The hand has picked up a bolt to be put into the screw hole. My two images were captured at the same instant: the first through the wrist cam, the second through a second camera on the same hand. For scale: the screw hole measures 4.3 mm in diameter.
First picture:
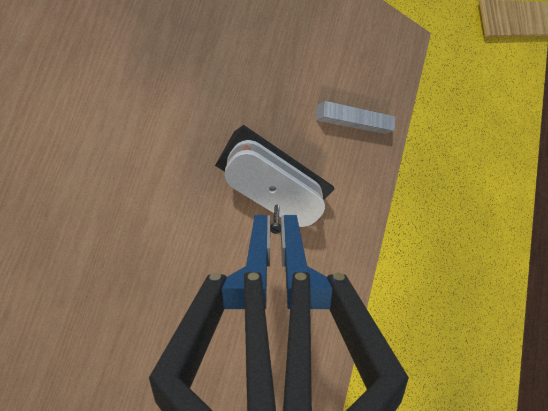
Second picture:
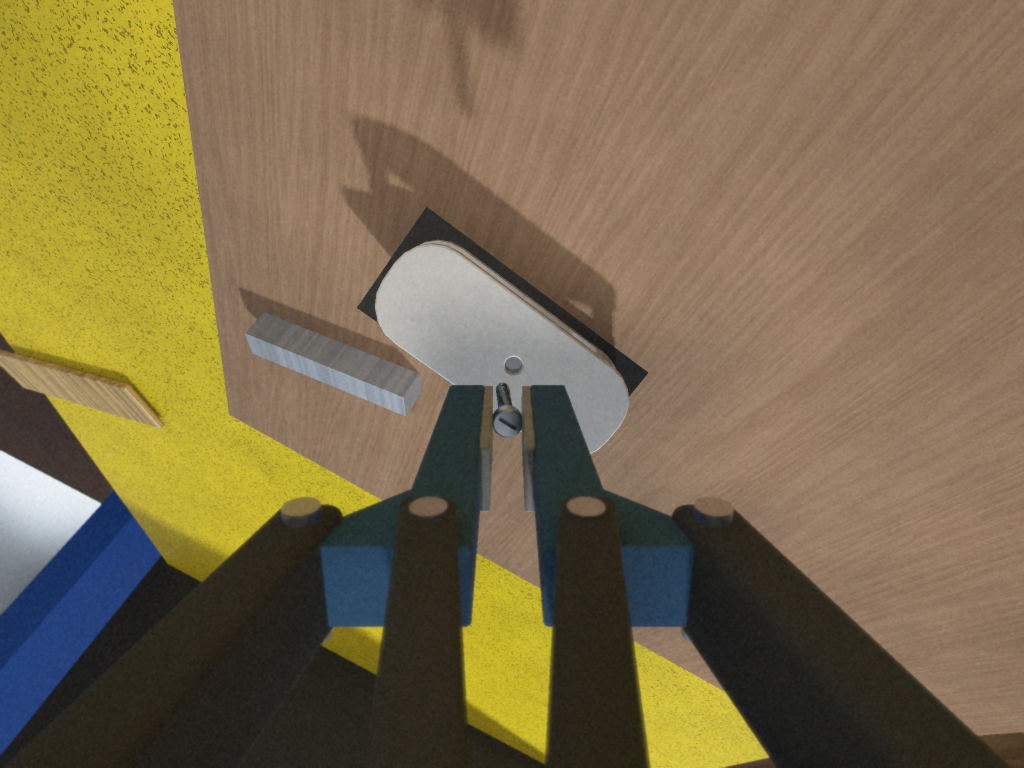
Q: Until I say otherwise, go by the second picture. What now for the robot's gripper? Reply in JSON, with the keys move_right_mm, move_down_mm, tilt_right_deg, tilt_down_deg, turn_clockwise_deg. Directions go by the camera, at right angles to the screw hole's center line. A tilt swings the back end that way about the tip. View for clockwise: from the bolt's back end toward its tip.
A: {"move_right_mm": 2.6, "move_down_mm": -0.5, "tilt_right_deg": -3, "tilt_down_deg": -2, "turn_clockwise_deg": 0}
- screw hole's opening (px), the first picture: (272, 189)
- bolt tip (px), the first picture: (277, 206)
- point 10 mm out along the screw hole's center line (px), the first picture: (272, 198)
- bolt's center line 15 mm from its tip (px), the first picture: (276, 221)
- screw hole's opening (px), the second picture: (513, 365)
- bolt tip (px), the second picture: (502, 388)
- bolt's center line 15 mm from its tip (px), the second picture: (505, 411)
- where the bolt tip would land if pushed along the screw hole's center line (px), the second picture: (502, 367)
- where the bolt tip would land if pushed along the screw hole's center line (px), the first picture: (276, 188)
